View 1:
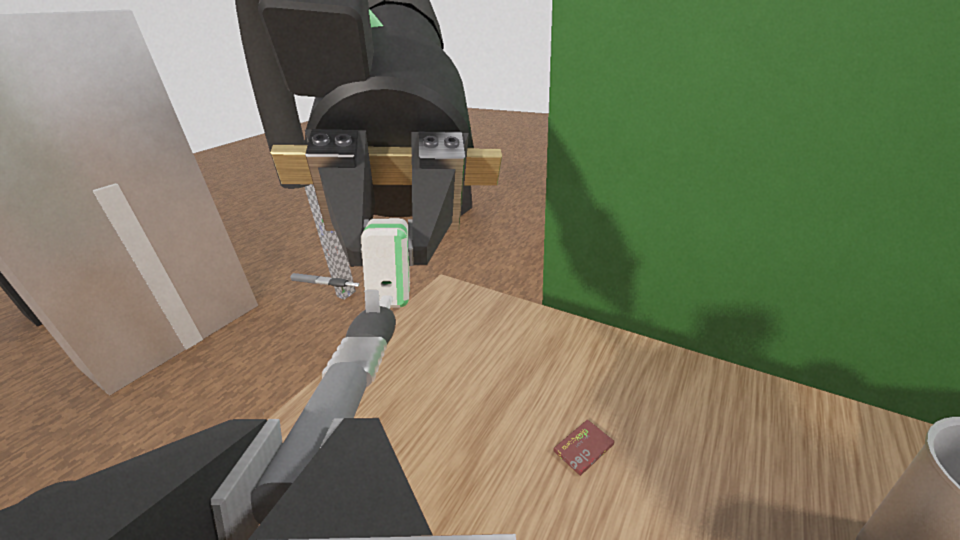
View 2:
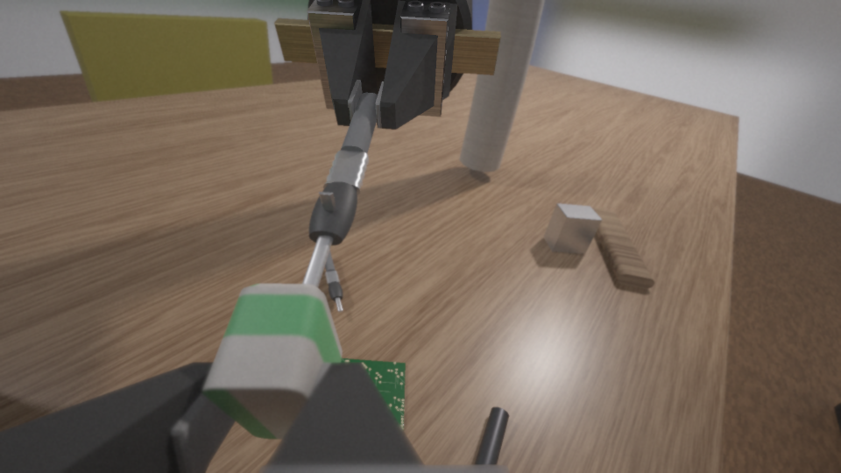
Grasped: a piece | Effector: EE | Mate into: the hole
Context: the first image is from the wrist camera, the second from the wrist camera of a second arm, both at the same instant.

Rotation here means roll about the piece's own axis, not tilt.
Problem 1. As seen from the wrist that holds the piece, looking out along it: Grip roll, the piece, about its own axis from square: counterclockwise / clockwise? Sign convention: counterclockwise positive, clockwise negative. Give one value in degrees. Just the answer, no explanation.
0

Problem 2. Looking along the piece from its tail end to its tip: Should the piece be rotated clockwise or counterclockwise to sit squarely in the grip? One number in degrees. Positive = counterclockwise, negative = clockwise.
0

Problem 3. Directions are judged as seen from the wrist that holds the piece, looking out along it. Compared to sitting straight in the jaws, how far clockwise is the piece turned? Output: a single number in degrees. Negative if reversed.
0

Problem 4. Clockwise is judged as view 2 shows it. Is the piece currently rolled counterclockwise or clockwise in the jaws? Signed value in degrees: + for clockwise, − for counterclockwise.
0
